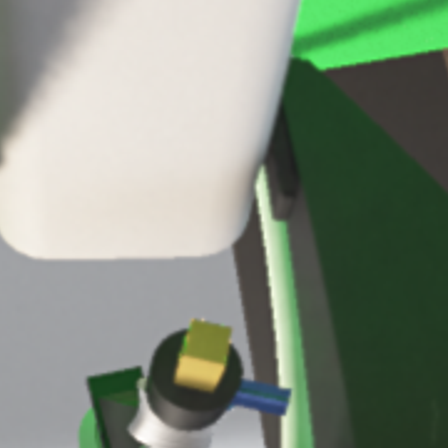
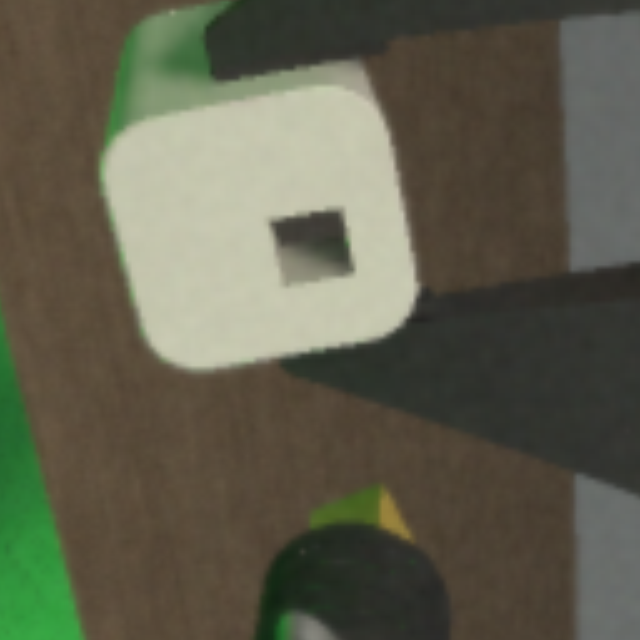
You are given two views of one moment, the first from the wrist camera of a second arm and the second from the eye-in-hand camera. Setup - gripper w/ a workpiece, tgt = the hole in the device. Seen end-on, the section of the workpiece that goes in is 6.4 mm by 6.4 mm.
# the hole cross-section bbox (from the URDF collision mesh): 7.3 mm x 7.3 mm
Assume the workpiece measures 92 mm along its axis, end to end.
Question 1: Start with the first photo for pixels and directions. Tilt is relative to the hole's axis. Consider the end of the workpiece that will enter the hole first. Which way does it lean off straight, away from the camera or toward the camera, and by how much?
Toward the camera, 7°
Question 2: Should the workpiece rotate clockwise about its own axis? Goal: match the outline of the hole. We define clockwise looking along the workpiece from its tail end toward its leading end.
Yes
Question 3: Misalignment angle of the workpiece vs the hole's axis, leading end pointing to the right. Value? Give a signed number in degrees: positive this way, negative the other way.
2
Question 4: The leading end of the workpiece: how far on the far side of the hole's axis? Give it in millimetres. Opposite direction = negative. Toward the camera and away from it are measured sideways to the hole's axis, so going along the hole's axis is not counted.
2.8
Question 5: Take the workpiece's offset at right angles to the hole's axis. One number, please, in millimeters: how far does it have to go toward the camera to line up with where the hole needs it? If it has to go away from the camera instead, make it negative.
+2.8 mm
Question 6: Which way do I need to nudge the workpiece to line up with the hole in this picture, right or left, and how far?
Left, 11.6 mm
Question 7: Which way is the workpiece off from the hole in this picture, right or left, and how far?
Right, 11.6 mm
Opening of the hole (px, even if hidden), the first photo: [143, 186]
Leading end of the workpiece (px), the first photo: [208, 341]
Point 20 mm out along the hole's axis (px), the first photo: [134, 276]
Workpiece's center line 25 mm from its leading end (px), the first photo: [189, 388]
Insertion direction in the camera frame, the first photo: [-0.02, -0.65, -0.76]
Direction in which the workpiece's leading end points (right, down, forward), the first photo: [-0.02, -0.55, -0.83]
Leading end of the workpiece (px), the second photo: [364, 526]
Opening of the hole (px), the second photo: [312, 247]
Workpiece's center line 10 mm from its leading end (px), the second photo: [358, 584]
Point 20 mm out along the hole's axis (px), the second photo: [324, 313]
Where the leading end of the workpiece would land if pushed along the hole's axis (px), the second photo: [335, 355]
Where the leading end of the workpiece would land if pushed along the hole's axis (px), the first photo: [249, 184]
